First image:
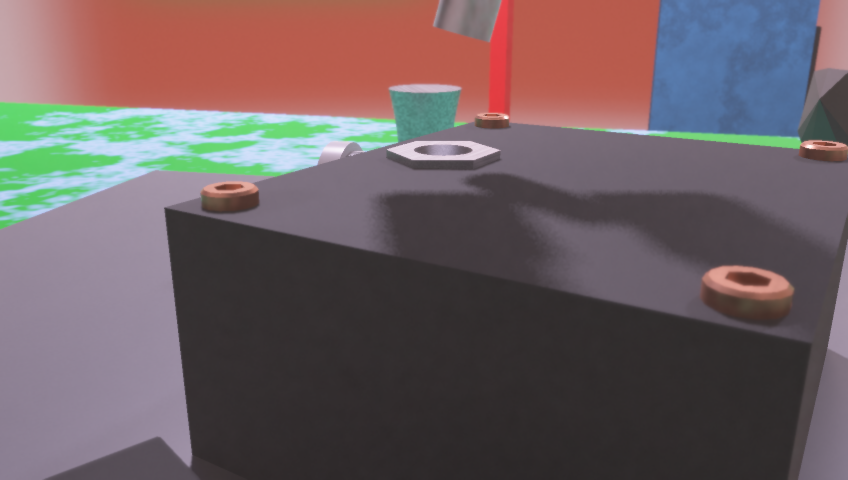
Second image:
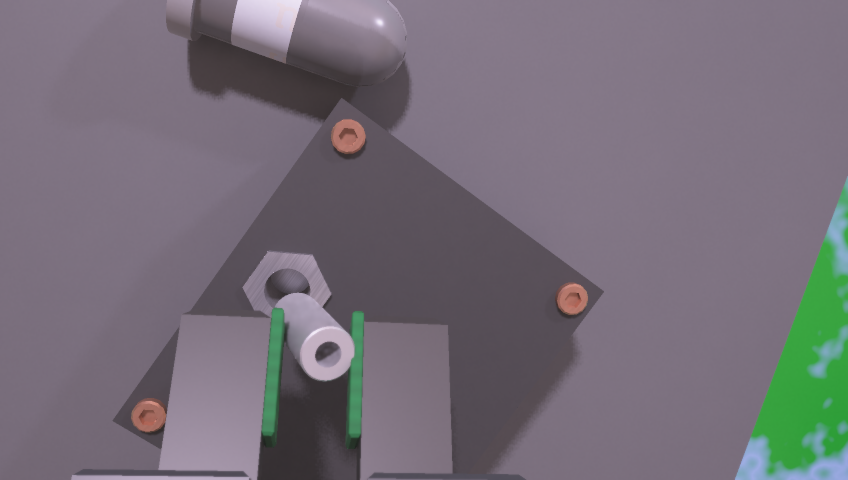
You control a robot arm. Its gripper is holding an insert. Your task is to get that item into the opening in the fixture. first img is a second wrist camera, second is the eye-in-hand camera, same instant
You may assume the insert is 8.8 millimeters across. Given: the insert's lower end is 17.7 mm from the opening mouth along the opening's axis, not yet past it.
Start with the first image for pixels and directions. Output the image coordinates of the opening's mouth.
(443, 149)

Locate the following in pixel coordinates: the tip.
(461, 34)

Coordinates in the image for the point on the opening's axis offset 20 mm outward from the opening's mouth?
(444, 17)

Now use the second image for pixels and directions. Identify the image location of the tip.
(296, 316)

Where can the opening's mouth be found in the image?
(287, 290)

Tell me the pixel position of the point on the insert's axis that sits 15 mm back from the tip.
(316, 340)

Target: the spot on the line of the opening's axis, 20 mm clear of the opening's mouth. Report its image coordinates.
(281, 316)

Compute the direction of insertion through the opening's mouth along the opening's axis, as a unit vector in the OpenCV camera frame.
[-0.13, -0.16, 0.98]

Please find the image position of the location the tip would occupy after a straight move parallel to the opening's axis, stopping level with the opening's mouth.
(299, 293)

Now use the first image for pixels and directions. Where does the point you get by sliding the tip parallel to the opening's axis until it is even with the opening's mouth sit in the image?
(459, 150)

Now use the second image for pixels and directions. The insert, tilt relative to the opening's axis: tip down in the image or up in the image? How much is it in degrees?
1 degree up

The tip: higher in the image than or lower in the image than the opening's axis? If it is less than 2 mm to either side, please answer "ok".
ok

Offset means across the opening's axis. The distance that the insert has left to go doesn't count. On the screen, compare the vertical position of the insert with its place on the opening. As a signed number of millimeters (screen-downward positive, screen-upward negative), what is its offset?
+0.7 mm

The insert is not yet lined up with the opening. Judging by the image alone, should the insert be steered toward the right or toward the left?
Toward the left

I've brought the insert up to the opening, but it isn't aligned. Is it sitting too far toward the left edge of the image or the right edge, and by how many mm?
The right edge, 2.5 mm

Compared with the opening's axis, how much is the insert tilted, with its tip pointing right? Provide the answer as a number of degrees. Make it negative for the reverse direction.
-15

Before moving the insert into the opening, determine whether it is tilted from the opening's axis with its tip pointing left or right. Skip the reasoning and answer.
left

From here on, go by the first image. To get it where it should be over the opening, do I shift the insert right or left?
left

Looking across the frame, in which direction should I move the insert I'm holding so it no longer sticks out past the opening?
To the left.
